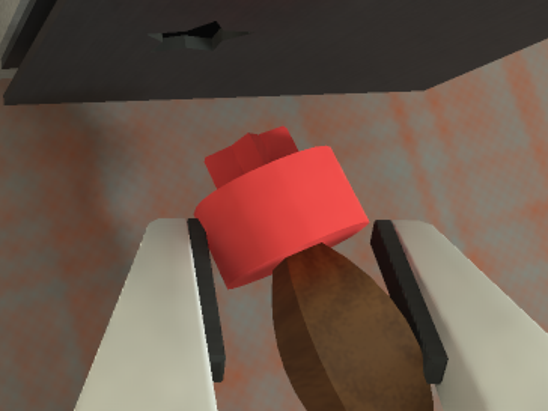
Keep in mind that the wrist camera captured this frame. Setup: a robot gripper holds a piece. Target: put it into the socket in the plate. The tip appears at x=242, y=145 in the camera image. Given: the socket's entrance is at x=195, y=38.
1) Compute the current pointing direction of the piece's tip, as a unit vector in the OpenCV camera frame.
[-0.37, -0.86, 0.35]
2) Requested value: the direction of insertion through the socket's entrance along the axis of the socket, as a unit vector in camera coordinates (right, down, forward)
[-0.08, -0.96, 0.26]
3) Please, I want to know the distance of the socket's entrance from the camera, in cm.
11.2 cm
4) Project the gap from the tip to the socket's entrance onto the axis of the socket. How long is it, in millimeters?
10 mm
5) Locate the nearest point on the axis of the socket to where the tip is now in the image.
x=206, y=126
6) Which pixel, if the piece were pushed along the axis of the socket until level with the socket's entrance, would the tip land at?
x=232, y=68
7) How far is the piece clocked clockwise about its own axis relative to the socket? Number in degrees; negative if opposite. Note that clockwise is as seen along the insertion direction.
-12
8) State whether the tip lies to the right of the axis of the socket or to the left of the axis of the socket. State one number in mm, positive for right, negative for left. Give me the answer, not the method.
4
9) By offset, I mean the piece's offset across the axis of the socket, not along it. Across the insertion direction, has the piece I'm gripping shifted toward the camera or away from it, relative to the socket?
It has shifted away from the camera.
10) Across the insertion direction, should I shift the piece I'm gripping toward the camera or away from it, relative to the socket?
I should shift it toward the camera.
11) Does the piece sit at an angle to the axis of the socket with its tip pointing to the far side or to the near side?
far side
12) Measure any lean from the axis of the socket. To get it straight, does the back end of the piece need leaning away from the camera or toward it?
Away from the camera
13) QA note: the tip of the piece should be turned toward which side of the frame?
Right
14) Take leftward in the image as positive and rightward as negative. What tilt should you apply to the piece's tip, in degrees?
-18°
